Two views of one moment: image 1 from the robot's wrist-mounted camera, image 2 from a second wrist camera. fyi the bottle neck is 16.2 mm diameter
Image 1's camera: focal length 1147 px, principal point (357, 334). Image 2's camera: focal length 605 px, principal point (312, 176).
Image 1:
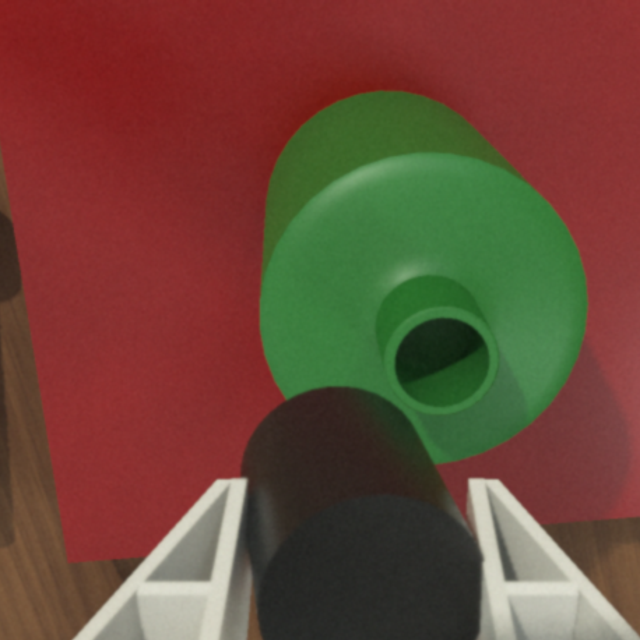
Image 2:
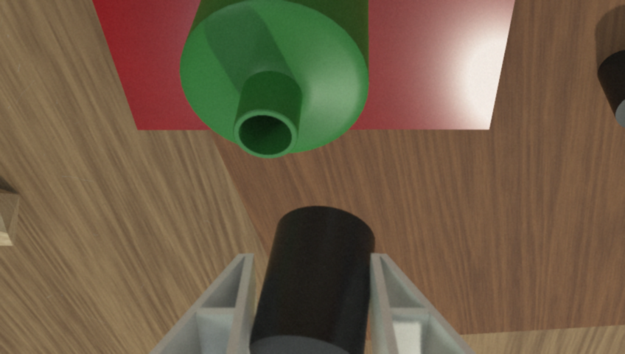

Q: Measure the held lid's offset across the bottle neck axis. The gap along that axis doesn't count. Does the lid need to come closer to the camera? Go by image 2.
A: No.

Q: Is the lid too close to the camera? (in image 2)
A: Yes.

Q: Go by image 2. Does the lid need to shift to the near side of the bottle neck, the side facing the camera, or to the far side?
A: far

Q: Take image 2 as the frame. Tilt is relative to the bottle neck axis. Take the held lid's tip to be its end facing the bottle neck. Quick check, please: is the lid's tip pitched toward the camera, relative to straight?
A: Yes

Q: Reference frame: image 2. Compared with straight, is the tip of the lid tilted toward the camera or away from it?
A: The tip is tilted 3° toward the camera.

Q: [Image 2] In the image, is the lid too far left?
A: No

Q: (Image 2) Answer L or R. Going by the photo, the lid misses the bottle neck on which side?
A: R

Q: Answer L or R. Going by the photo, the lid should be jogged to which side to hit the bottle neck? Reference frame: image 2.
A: L

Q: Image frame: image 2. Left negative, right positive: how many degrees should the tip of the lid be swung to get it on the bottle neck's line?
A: -5°
